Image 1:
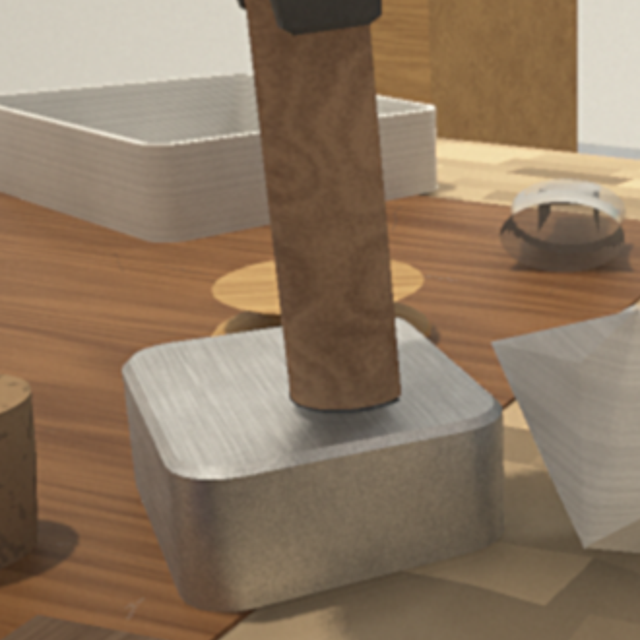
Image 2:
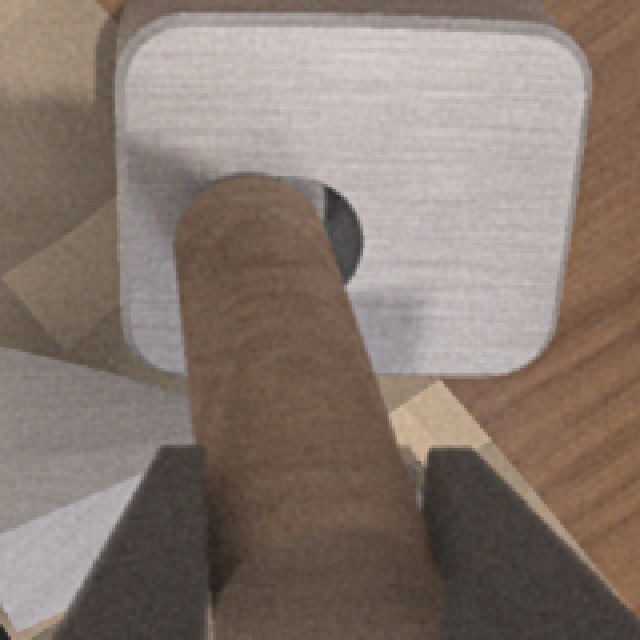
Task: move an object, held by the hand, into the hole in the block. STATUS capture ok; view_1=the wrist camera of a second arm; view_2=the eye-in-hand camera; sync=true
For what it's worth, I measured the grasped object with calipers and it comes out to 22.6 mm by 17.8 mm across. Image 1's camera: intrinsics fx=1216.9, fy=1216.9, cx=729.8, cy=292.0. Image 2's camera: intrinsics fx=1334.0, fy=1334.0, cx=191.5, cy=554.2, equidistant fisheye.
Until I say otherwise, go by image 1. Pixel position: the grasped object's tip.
[352, 386]
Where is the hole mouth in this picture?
[351, 389]
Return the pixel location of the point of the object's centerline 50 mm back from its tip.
[327, 124]
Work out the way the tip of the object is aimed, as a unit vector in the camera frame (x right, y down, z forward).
[0.00, 0.96, 0.29]
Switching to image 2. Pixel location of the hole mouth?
[287, 245]
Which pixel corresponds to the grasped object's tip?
[249, 246]
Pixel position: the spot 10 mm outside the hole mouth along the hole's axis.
[293, 276]
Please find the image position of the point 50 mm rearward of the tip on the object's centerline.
[289, 424]
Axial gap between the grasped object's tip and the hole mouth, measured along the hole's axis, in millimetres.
3.0 mm
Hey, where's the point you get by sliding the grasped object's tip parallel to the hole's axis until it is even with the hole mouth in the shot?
[248, 238]
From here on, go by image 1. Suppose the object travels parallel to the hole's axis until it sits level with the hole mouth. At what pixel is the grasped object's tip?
[353, 401]
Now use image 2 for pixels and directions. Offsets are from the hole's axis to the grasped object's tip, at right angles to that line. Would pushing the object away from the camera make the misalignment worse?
No
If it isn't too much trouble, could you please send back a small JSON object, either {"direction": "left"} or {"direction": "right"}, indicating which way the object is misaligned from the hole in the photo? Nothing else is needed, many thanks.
{"direction": "left"}
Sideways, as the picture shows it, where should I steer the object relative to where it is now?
Further right
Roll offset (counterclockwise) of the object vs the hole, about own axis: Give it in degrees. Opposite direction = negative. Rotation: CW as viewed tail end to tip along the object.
0
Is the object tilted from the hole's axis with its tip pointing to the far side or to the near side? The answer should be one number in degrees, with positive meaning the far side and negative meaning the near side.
1
